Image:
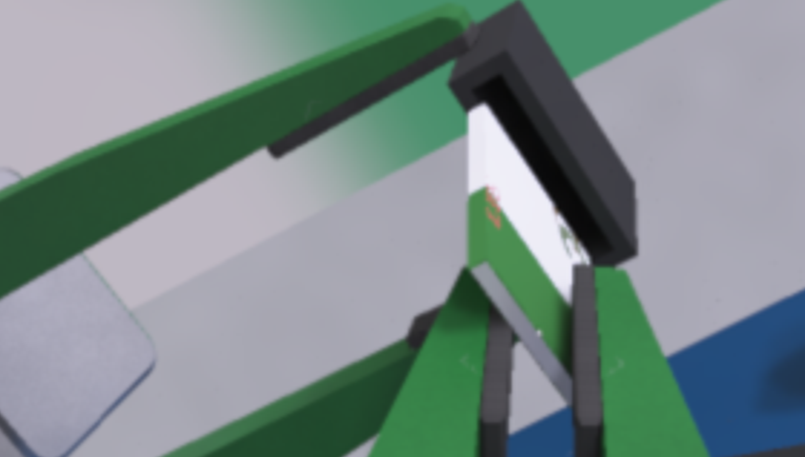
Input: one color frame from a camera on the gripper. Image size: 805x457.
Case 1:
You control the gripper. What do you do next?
Swing the held memory card's rear end 6° left and 7° toward the camera, pivoting on its leading end. Shift the held memory card 1 mm right. Then push it straight in.
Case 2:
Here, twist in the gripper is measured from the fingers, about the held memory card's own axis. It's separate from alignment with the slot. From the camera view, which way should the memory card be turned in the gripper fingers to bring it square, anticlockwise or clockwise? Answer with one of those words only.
clockwise
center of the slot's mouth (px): x=544, y=171
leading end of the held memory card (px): x=530, y=187
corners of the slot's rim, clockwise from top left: x=470, y=90, x=500, y=72, x=615, y=250, x=585, y=265
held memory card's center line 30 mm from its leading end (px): x=541, y=341
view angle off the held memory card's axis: 30°
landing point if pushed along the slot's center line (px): x=532, y=173
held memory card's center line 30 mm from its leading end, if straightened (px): x=512, y=304
